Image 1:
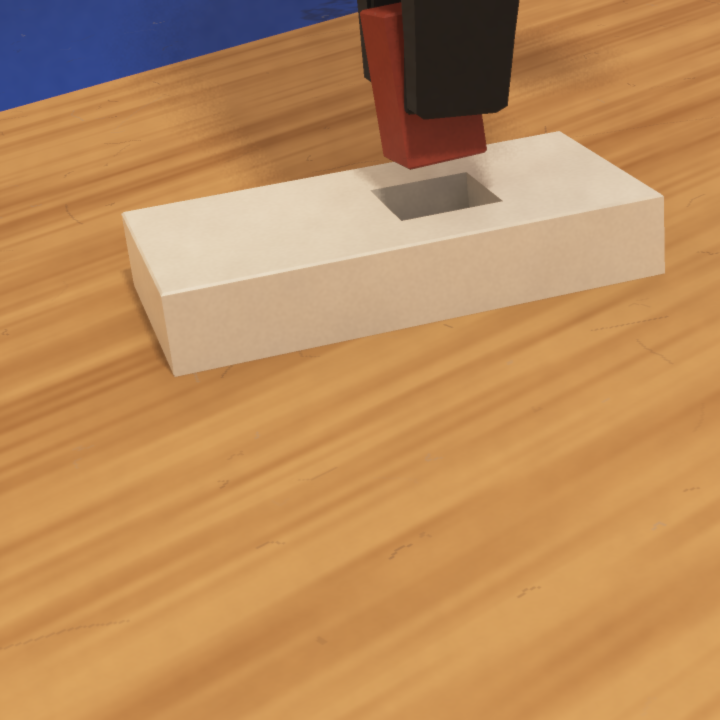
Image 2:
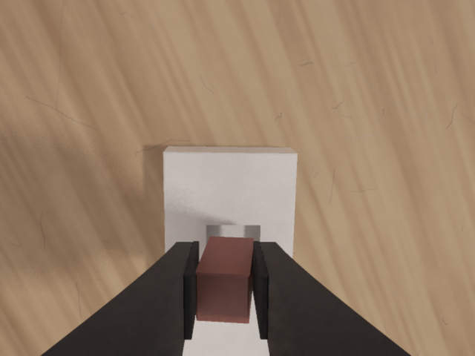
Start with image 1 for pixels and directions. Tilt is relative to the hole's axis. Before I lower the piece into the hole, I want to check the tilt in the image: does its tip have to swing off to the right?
No
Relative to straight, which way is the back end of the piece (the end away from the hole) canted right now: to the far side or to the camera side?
Far side
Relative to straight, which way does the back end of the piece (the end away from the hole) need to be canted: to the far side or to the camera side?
Camera side
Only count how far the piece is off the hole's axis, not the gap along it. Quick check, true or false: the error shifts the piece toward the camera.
False
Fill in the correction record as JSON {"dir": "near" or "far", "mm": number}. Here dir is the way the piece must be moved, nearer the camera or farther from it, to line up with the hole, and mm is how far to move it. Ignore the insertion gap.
{"dir": "near", "mm": 0.7}
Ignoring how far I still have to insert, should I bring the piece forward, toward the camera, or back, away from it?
I should bring it forward.
